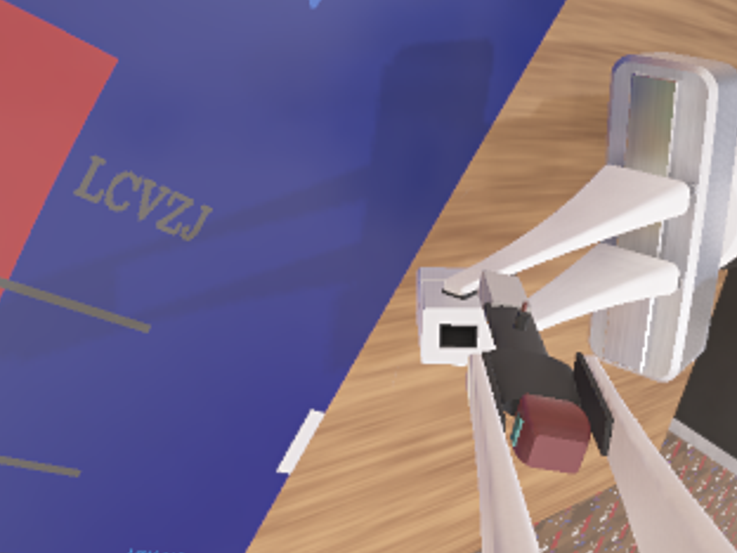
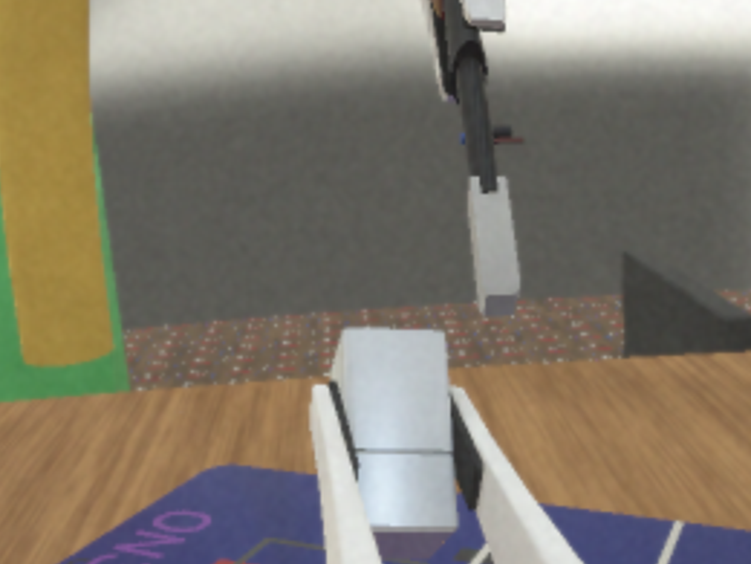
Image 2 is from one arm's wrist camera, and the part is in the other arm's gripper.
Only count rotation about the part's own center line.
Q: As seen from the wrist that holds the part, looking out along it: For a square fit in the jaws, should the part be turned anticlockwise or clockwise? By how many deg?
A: anticlockwise, 10°
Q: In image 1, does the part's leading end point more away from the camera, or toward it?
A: away
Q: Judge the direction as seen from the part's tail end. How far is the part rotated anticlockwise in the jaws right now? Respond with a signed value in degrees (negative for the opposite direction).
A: -10
